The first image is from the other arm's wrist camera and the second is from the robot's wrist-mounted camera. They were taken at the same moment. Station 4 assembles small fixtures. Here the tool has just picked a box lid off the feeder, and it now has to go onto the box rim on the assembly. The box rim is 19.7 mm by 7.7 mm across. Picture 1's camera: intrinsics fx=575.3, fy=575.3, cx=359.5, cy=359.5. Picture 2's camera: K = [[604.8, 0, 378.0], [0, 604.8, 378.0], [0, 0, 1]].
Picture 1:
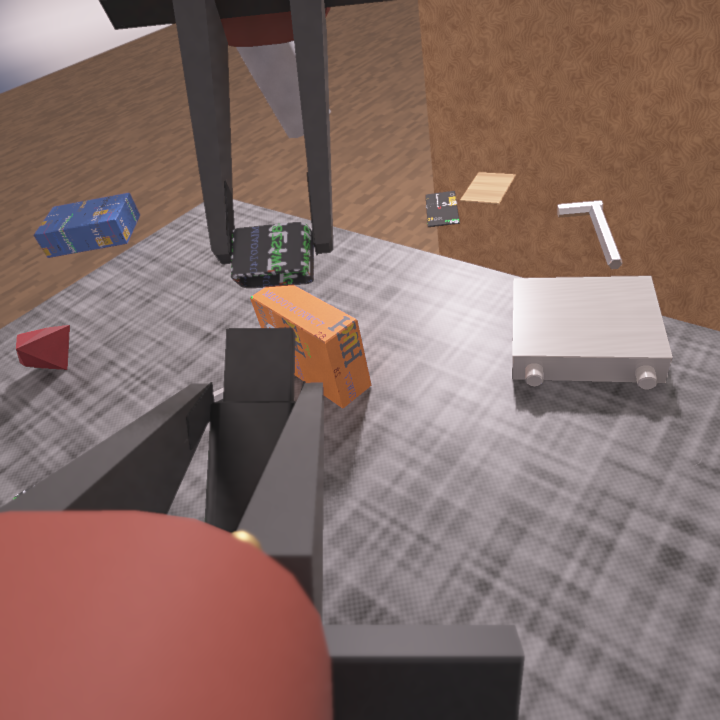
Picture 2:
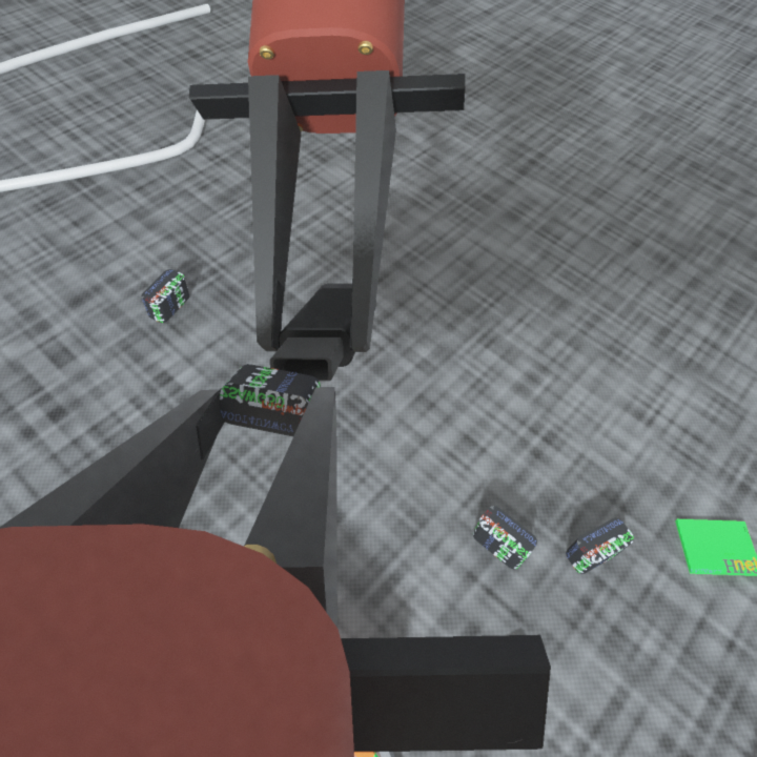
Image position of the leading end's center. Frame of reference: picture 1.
(272,280)
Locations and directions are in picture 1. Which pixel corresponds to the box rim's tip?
(261,331)
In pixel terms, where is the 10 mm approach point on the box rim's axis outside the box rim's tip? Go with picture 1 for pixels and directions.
(262,299)
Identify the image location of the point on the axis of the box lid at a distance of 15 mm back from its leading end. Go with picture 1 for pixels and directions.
(273,234)
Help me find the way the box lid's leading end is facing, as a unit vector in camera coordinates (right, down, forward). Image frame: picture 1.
[0.00, 0.98, -0.22]
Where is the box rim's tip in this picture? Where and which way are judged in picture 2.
(300,369)
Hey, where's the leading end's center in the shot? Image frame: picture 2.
(278,389)
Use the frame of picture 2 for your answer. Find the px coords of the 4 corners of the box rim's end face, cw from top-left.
(269,357), (331,358), (332,381), (271,380)
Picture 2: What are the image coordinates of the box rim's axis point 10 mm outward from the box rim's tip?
(293,380)
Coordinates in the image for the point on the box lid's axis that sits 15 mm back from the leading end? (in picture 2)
(264,410)
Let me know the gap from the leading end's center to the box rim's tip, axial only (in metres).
0.0162 m
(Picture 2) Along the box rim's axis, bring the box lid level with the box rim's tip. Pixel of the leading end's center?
(292,369)
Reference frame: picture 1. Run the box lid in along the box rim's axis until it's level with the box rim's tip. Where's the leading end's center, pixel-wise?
(270,331)
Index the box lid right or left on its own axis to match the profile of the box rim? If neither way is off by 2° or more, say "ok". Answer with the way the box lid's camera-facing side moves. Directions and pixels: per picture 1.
right
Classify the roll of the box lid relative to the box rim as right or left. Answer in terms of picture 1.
left
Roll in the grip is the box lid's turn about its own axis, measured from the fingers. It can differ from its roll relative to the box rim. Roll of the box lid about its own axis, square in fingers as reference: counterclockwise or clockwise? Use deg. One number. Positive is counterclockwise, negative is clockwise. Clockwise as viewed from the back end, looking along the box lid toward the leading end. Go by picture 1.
-11
